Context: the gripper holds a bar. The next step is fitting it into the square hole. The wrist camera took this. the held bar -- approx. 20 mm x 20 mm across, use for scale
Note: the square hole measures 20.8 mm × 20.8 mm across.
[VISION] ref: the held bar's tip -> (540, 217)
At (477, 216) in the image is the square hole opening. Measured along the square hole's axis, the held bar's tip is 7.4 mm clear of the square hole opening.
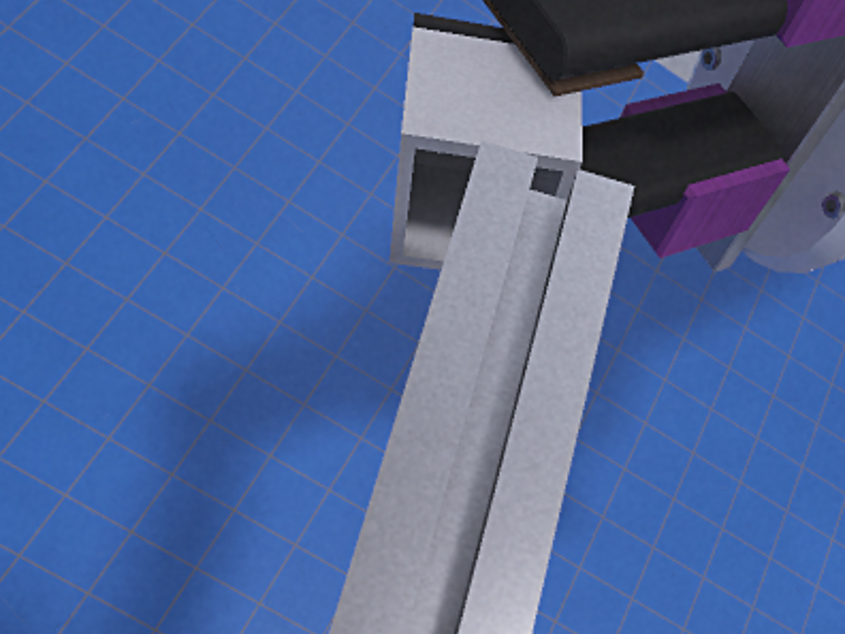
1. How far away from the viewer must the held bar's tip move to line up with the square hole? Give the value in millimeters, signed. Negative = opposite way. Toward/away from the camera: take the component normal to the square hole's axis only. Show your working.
Tip at (540, 217), square hole at (477, 216)
Gap along the axis ≈ 7.4 mm
Pushed straight in, it lands at (541, 177)
Its miss has a component of 40.3 px toward the viewer
Scale that way ≈ 5.41 px/mm
Offset = 40.3 / 5.41 = 7.4 mm
Answer: 7.4

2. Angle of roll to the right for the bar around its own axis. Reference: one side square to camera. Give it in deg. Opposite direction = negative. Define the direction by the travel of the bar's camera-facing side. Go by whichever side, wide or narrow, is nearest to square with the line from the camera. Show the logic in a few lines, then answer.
Across its tip, its midline runs from (470, 196) to (610, 237)
Square to the camera, that would run from (470, 198) to (611, 236)
So it's rolled about 2° to the right
Answer: 2

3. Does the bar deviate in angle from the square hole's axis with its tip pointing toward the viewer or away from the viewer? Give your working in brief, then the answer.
If it were straight, the bar would be seen about 45° from end-on
It's seen about 49° from end-on
Its rear end leans 49 - 45 = 4° away from the viewer, so its tip points toward the viewer
Answer: toward

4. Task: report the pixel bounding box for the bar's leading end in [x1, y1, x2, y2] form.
[461, 140, 634, 281]

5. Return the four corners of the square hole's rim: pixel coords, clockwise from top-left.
(415, 148), (563, 171), (529, 273), (402, 255)

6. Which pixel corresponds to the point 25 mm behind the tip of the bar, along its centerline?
(498, 373)

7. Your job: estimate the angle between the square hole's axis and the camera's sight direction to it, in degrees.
45

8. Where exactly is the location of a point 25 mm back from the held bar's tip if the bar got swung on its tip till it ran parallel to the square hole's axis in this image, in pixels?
(538, 370)

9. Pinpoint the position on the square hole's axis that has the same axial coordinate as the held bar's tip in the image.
(475, 255)

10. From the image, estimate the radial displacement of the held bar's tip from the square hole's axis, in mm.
11.7
